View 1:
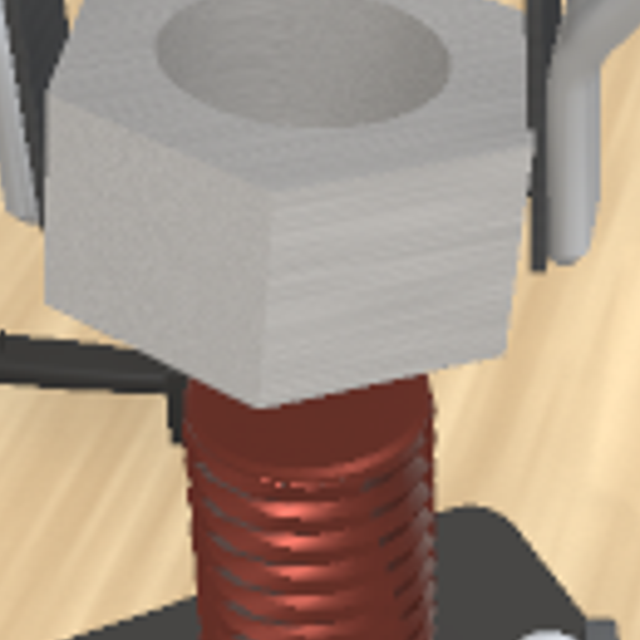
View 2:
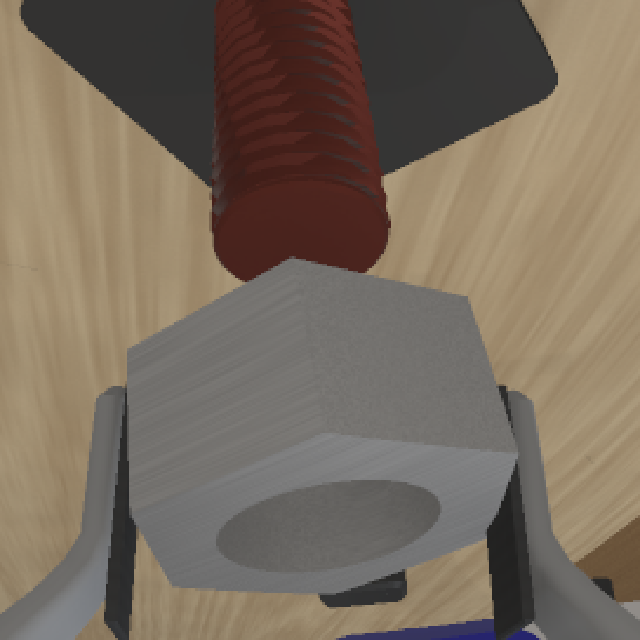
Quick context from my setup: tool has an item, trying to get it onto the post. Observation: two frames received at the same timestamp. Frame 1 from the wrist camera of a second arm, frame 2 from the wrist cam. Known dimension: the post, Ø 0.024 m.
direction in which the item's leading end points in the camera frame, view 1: [-0.08, 0.84, 0.54]
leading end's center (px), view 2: (303, 377)
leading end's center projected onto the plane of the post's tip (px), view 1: (295, 414)
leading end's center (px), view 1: (287, 259)
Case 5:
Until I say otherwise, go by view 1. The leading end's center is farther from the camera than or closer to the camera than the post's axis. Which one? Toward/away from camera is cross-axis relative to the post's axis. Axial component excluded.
closer
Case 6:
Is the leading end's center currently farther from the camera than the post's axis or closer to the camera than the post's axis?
closer
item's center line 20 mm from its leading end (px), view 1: (303, 57)
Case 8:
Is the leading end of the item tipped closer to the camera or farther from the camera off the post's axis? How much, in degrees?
closer, 3°
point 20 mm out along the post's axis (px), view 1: (300, 214)
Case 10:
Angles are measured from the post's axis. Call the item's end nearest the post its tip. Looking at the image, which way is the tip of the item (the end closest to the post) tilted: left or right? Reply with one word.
left
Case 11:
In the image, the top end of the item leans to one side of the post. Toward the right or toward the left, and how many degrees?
Toward the right, 6°
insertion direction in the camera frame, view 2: [0.00, -0.78, 0.62]
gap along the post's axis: 18 mm
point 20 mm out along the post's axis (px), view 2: (310, 380)
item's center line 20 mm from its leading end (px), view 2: (329, 528)
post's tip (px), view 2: (301, 245)
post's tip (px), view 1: (307, 390)
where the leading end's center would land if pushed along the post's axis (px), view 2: (297, 262)
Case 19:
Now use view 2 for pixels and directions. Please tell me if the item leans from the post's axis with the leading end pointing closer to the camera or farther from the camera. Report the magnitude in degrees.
farther, 4°
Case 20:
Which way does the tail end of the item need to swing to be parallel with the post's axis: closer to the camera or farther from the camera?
farther
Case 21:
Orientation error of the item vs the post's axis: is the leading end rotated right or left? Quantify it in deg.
left, 5°
